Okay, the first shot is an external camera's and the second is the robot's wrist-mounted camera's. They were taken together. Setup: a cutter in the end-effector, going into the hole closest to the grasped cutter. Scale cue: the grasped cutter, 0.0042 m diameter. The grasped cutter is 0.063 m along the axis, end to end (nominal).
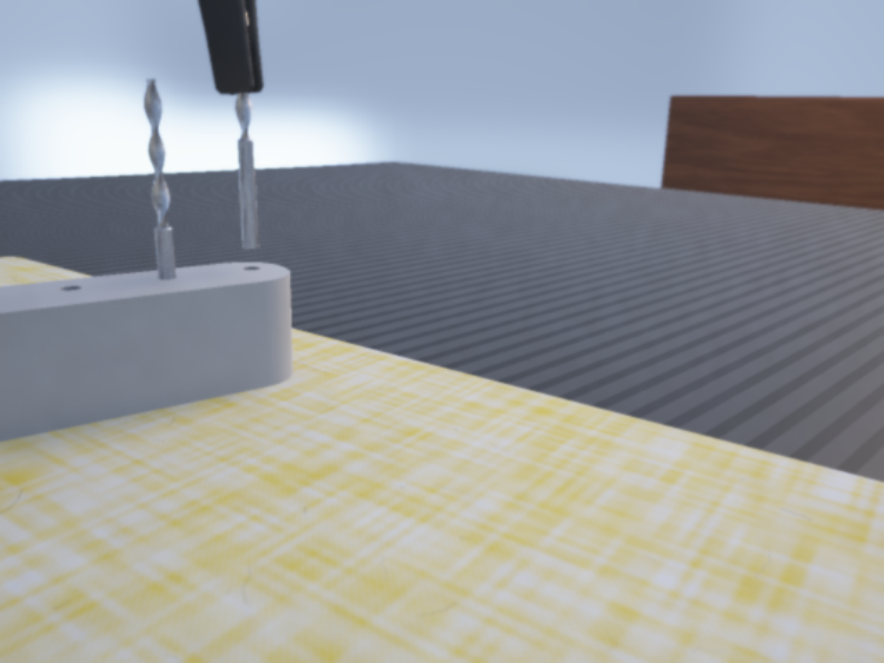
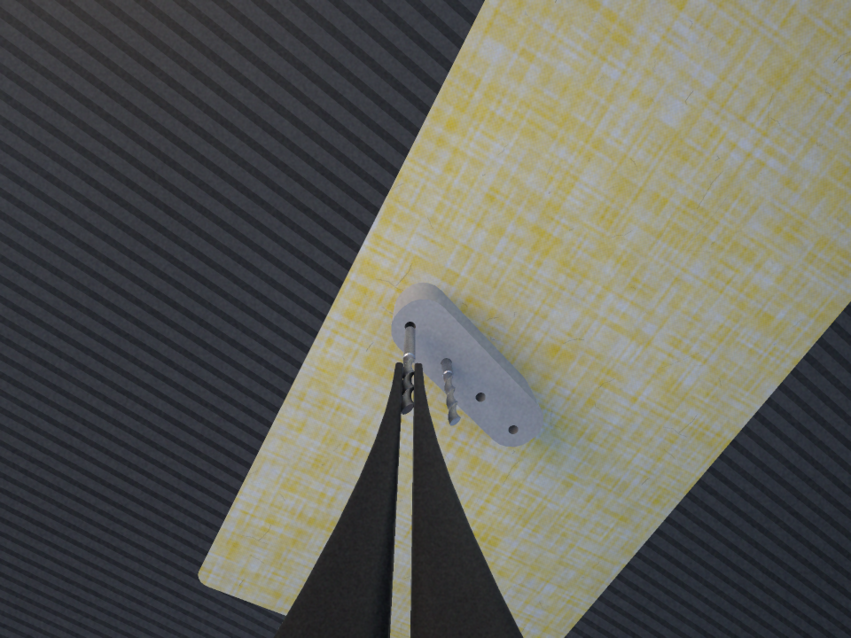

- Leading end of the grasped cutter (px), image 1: [250, 248]
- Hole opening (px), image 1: [251, 268]
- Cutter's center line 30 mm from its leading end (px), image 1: [244, 132]
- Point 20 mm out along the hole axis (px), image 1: [247, 193]
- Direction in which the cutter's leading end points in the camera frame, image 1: [-0.02, 0.96, 0.29]
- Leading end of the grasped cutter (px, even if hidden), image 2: [410, 331]
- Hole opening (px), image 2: [410, 326]
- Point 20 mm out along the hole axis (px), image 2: [409, 344]
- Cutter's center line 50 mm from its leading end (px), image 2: [408, 387]
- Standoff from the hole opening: 5.3 mm
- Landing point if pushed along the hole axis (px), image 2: [410, 326]
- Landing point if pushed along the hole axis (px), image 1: [251, 268]

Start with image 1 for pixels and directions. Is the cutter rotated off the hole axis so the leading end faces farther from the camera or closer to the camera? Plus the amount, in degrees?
Farther, 0.3°
